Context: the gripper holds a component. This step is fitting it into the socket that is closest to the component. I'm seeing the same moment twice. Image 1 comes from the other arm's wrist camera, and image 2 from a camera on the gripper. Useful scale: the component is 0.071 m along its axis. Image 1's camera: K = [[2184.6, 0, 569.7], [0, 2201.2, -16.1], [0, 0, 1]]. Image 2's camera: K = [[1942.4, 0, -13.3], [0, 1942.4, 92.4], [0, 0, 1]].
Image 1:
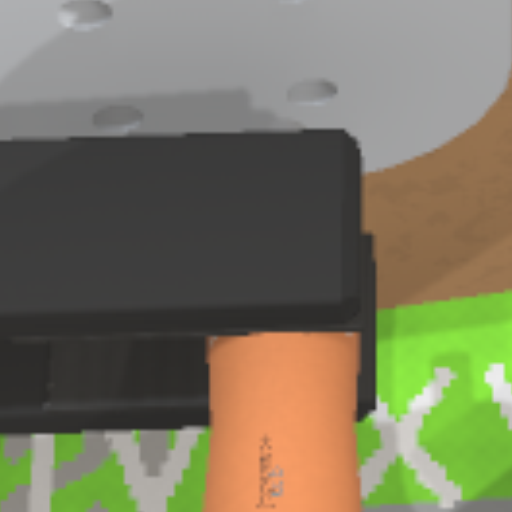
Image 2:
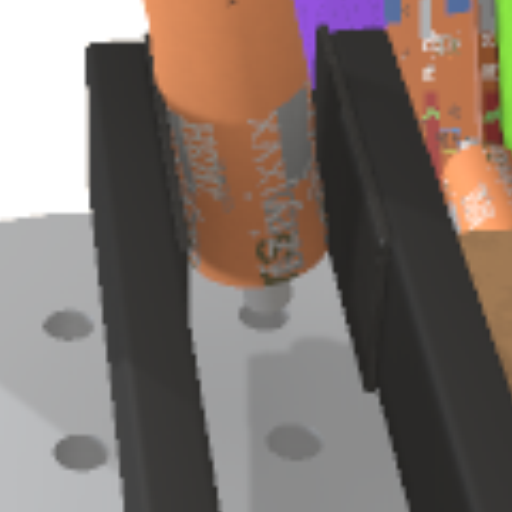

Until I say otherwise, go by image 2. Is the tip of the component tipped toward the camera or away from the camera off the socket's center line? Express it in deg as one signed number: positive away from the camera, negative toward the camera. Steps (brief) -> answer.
If it were straight, the component would be seen about 54° from end-on
It's seen about 49° from end-on
Its rear end leans 54 - 49 = 5° toward the camera, so its tip points away from the camera
Final answer: 5
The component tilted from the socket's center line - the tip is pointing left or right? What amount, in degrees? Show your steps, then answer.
Tip at (268, 297)
20 mm back along its center line: (235, 98)
If it were straight, that would be at (275, 82)
The difference has a component of 39.3 px left
At about 13.38 px/mm, that's 39.3 / 13.38 = 2.9 mm
Its rear end leans asin(2.9 / 20) = 8° that way, so its tip points right
Final answer: right, 8 degrees
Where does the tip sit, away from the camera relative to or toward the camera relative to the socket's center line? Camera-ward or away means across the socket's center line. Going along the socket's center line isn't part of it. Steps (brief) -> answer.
Image 2: tip at (268, 297), socket at (263, 315)
Image 1: tip at (284, 133), socket at (311, 92)
Let g be the gap along the axis, d the offset away from image 2's camera, and s the offset to the right in image 2
s ≈ 0.3 mm
In image 2 it looks 1.4 mm out along the axis: 0.81 g + 0.59 d = 1.4
In image 1 it looks -2.6 mm across the axis (right is positive): 0.99 d - 0.13 s = -2.6
Solving: g = 3.6 mm, d = -2.6 mm
Final answer: toward
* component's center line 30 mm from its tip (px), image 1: (283, 454)
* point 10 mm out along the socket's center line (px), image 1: (323, 198)
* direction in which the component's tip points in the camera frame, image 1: [-0.08, -0.74, 0.67]
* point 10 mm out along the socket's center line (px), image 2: (266, 214)
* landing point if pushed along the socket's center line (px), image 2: (267, 333)
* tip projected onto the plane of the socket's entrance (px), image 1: (281, 96)
